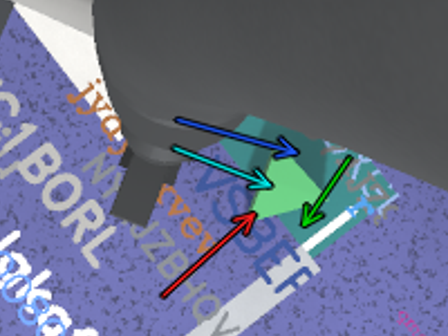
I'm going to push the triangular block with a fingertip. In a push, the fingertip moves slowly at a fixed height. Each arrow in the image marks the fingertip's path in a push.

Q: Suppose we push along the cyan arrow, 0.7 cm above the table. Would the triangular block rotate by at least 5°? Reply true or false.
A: false
